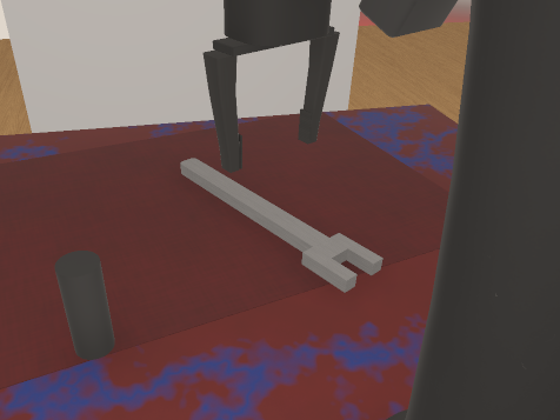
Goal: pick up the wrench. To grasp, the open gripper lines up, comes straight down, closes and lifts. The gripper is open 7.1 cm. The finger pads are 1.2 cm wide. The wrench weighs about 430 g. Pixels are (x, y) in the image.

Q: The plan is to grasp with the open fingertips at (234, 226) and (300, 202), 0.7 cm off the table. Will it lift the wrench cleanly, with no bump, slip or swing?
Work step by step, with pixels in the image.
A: Way in: clear.
The fingers overlap it by 0.4 cm from their tips.
Width at the pads: 1.9 cm
Once gripped, the pads press on it about 5° from head-on.
Weight: about 430 g
Center of mass: (269, 216), 0.1 cm horizontally from the middle of where it's gripped
The pads can hold that.
Answer: Yes
